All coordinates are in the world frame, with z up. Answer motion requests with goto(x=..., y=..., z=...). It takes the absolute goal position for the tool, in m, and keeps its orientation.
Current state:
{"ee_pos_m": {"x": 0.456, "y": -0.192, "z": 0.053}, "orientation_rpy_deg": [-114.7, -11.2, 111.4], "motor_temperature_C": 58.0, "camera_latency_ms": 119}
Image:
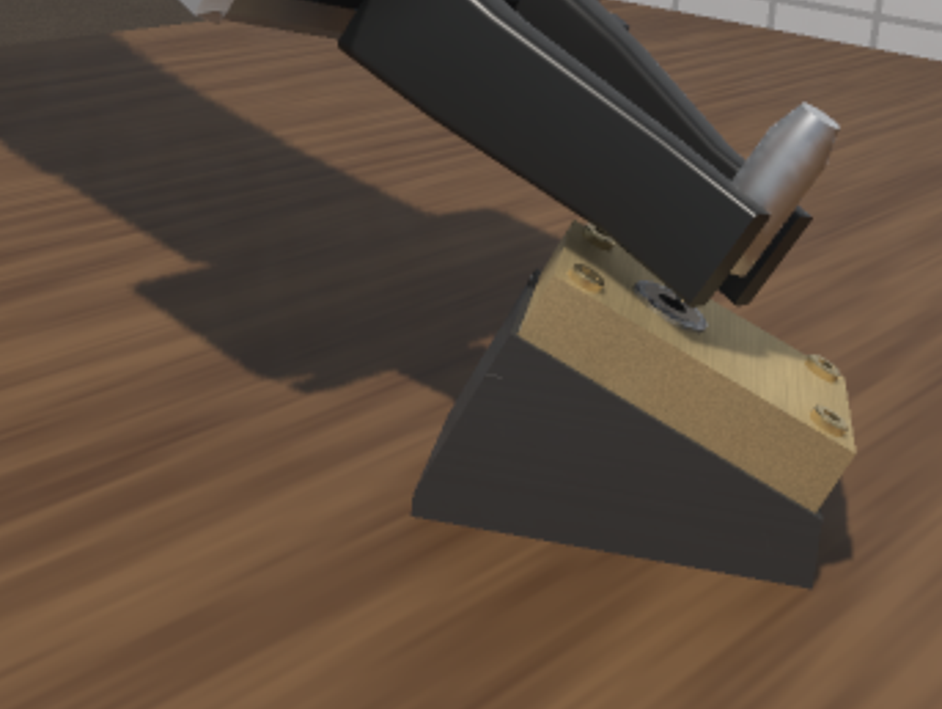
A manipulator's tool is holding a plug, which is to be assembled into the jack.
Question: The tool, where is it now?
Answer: {"x": 0.456, "y": -0.192, "z": 0.053}
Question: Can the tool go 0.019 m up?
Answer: goto(x=0.456, y=-0.192, z=0.072)
